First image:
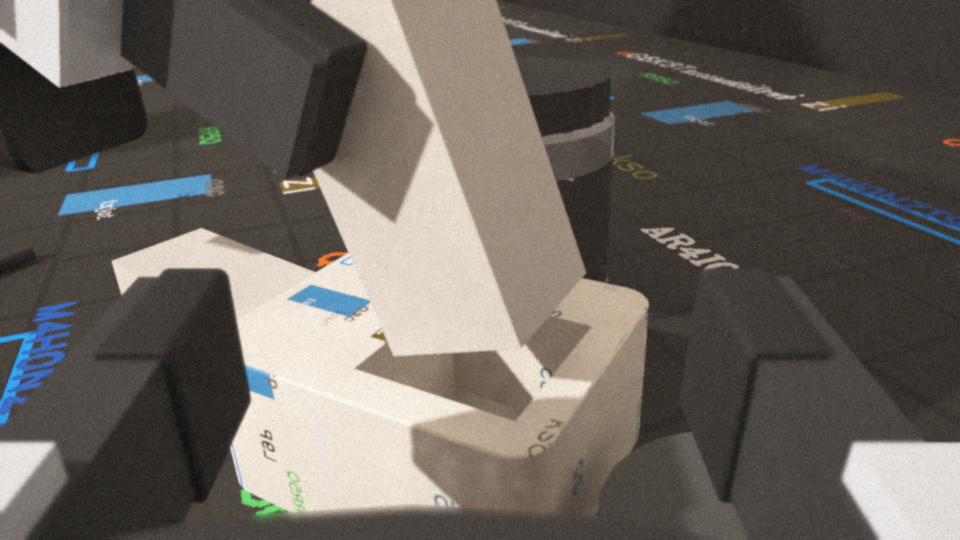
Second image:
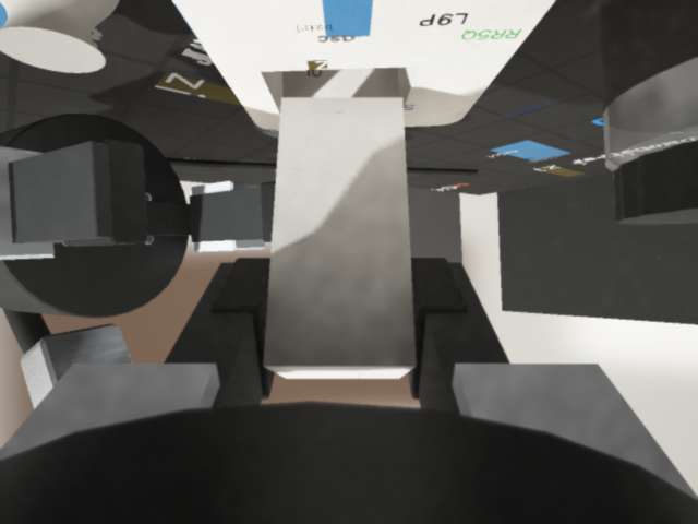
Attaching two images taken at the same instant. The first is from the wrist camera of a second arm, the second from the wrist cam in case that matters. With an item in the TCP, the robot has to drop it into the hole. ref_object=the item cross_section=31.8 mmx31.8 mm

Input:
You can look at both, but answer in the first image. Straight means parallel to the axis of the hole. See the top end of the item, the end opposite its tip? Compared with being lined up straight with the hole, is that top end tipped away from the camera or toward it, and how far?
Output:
Away from the camera, 8 degrees.
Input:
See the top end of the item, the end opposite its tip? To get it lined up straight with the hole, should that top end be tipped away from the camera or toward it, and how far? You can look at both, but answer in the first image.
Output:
Toward the camera, 8 degrees.
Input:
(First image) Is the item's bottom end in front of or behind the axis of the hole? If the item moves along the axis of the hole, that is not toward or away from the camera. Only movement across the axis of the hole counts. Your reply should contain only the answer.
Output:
In front
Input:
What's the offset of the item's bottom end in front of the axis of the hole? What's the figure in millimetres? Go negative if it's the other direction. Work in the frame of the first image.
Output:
1.7
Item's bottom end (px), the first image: (491,314)
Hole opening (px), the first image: (477,346)
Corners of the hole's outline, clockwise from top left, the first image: (353,368), (449,291), (592,326), (515,421)
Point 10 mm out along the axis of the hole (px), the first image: (475,307)
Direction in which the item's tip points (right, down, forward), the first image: [0.34, 0.89, 0.29]
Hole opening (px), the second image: (340,99)
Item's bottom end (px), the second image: (343,134)
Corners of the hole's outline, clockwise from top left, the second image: (260,71), (418,66), (399,119), (284,123)
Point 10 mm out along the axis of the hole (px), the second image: (342,133)
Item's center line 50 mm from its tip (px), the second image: (341,298)
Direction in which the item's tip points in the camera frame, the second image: [0.00, -0.94, 0.34]
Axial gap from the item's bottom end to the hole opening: 9.1 mm
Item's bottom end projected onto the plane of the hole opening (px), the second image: (342,104)
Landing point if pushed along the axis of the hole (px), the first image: (493,350)
